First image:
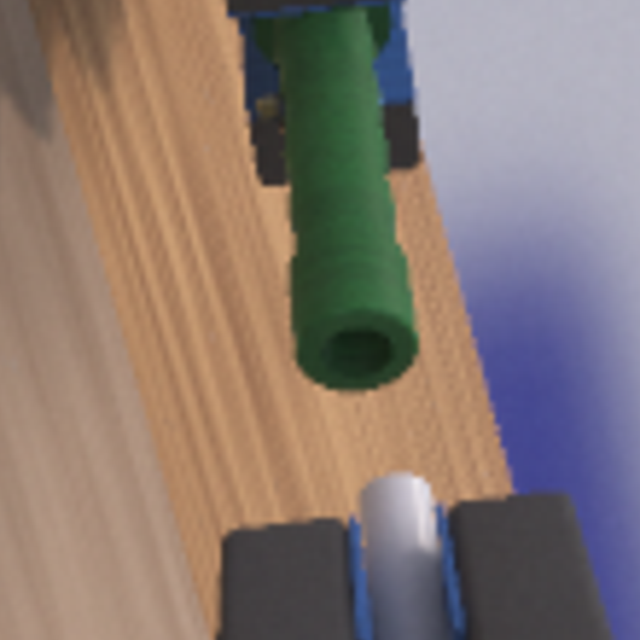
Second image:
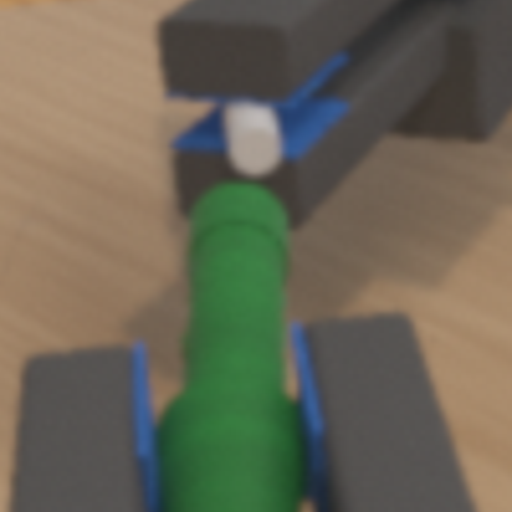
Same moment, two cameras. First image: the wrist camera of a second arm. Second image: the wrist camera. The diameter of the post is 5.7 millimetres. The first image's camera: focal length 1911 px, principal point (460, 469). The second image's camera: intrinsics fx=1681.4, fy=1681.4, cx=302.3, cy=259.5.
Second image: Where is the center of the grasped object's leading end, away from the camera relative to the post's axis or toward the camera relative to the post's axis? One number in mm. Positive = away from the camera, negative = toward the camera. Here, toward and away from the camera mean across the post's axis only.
1.4
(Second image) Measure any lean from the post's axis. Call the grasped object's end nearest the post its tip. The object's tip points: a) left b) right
b
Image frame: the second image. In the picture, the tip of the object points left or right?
right
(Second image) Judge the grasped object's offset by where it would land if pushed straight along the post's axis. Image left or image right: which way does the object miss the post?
Image left
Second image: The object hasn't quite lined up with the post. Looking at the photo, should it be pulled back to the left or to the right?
It should be pulled back to the right.
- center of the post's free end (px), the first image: (394, 495)
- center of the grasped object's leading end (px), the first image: (357, 353)
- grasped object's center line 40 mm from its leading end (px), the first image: (324, 48)
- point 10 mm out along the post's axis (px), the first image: (381, 392)
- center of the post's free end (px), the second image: (255, 150)
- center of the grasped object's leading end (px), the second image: (238, 227)
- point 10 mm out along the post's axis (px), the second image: (262, 184)
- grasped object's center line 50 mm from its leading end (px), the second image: (232, 489)
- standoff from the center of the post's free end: 16.8 mm
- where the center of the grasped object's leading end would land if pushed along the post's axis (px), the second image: (229, 167)
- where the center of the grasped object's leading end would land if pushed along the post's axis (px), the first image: (375, 520)
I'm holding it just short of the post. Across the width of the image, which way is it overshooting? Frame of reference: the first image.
To the left.
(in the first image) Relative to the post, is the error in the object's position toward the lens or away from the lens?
Away from the lens
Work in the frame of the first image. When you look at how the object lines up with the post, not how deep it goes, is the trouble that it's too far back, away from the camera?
Yes
